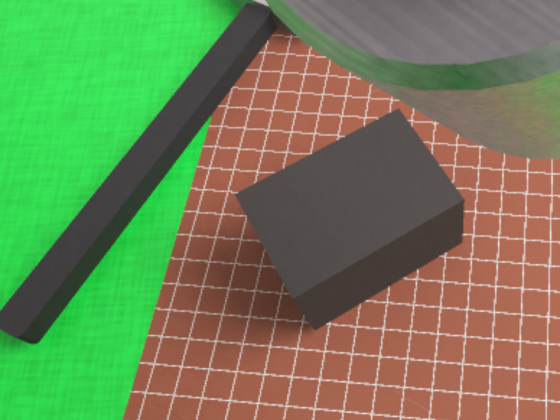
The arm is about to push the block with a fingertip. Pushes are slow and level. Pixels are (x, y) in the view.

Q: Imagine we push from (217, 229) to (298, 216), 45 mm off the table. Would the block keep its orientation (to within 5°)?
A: Yes

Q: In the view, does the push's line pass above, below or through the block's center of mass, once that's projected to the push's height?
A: Through it

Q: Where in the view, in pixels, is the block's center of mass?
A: (356, 220)

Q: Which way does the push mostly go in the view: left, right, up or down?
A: right
